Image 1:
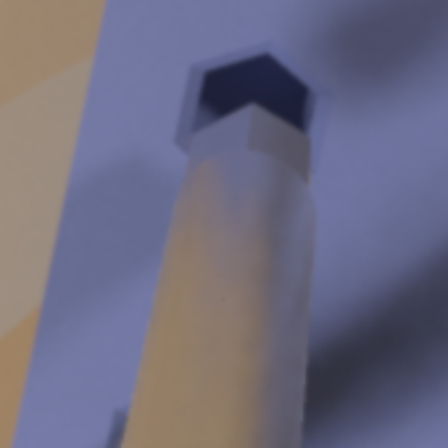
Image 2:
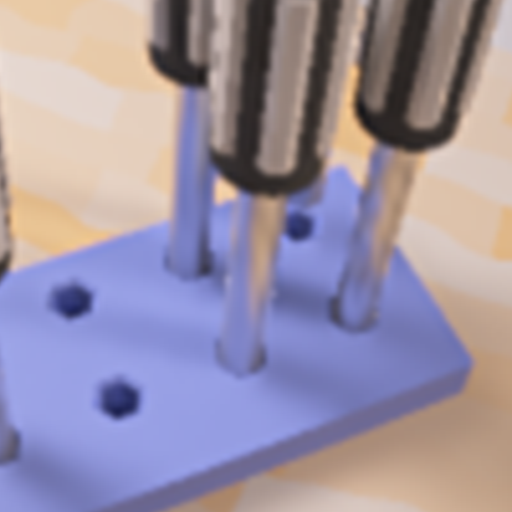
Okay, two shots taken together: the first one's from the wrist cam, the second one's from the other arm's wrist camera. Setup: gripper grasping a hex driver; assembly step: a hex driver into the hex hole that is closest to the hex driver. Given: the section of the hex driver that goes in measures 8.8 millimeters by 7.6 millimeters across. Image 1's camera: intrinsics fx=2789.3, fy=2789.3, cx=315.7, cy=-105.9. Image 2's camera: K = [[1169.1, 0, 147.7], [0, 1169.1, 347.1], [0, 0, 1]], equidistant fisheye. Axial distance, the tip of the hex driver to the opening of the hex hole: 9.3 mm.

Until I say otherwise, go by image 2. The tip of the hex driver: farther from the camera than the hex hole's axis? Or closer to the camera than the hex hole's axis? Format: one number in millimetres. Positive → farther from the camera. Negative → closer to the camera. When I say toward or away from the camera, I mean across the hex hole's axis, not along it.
-0.1
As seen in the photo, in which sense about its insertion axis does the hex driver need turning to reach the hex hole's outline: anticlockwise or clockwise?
clockwise
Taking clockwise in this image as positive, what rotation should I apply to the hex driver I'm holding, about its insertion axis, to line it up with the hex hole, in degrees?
+11°
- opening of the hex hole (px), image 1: (253, 119)
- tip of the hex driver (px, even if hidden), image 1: (251, 165)
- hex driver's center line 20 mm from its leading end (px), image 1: (235, 278)
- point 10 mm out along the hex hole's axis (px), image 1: (250, 169)
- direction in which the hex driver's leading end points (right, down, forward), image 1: [0.02, -0.23, 0.97]
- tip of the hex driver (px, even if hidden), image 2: (303, 196)
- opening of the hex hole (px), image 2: (298, 223)
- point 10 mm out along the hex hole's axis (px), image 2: (303, 193)
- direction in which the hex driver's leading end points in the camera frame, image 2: [0.00, 0.56, 0.83]
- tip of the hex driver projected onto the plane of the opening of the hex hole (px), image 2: (298, 223)
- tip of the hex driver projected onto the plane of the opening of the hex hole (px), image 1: (254, 119)
